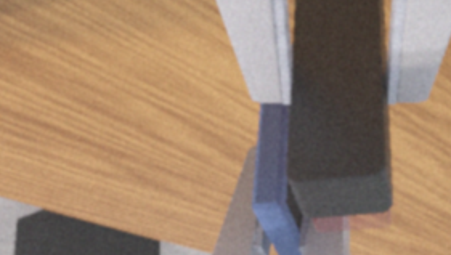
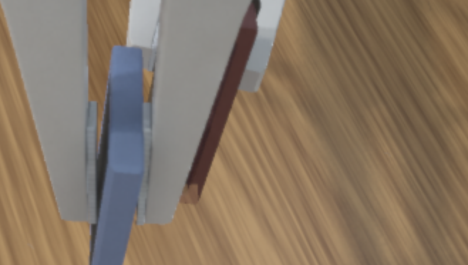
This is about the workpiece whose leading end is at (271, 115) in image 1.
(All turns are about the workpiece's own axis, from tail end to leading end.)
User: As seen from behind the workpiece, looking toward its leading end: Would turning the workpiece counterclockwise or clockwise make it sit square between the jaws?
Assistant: Counterclockwise
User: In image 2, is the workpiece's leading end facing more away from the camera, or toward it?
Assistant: Away
